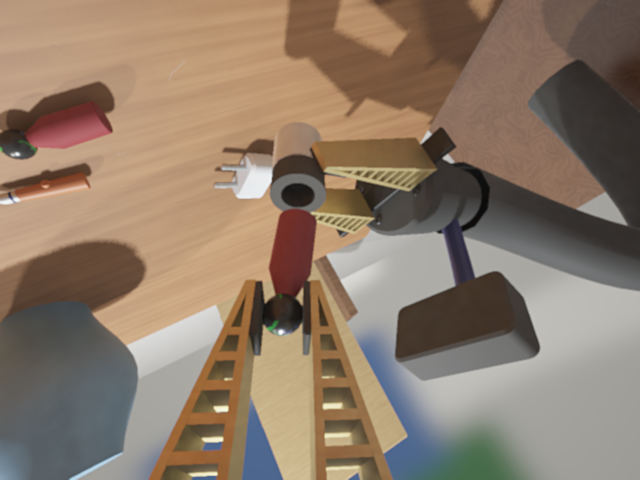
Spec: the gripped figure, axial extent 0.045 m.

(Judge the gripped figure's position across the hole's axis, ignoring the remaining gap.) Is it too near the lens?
Yes
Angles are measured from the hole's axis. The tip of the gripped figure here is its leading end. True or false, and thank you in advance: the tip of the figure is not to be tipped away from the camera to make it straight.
False
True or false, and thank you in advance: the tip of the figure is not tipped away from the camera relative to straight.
True
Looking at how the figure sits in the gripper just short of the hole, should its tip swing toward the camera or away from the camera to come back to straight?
Its tip should swing 6° away from the camera.
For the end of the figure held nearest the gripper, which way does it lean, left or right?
left
